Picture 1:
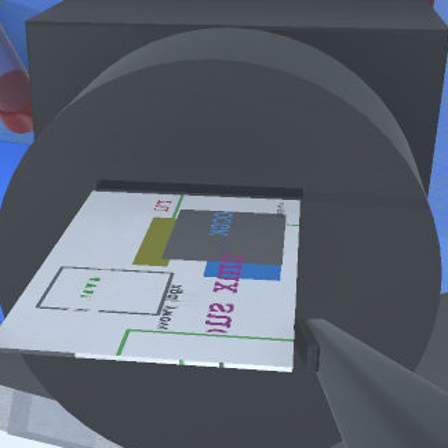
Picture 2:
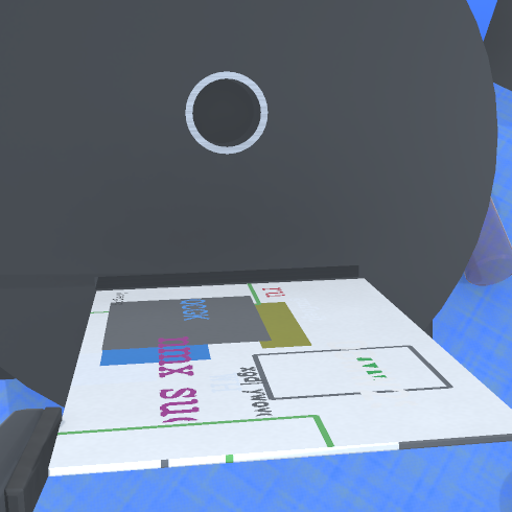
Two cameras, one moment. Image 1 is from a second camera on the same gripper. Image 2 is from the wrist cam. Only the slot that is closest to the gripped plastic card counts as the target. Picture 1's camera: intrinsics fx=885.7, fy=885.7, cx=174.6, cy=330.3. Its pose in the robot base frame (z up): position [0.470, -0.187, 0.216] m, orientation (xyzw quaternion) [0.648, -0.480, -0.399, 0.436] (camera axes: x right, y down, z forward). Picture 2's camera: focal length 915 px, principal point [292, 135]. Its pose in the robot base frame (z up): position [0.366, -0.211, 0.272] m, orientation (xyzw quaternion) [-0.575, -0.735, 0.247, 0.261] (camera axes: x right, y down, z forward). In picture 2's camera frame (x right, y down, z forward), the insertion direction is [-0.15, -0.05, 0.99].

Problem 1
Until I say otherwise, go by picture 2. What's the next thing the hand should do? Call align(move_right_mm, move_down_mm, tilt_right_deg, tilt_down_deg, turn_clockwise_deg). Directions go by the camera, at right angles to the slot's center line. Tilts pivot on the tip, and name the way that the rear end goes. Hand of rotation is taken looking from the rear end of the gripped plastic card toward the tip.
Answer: align(0.0, -0.3, 0, 0, 0)
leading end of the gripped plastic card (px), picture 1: [194, 197]
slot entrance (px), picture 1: [198, 188]
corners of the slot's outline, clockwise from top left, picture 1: [96, 179], [303, 188], [303, 197], [96, 188]
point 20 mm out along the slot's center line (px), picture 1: [188, 214]
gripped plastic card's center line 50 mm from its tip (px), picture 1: [166, 275]
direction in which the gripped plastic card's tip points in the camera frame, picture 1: [0.14, -0.46, 0.88]
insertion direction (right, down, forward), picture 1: [0.14, -0.46, 0.88]
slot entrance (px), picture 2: [229, 276]
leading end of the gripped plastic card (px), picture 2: [233, 286]
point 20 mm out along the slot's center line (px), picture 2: [239, 298]
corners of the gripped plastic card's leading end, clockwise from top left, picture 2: [103, 290], [357, 278], [357, 282], [103, 294]
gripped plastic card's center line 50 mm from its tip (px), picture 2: [263, 358]
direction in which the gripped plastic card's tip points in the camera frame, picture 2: [-0.15, -0.05, 0.99]
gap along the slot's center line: 8 mm
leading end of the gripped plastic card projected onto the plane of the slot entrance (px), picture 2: [229, 278]
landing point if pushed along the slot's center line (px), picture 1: [198, 187]

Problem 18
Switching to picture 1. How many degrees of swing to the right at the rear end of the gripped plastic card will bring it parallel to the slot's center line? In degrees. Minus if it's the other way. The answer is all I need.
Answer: 0
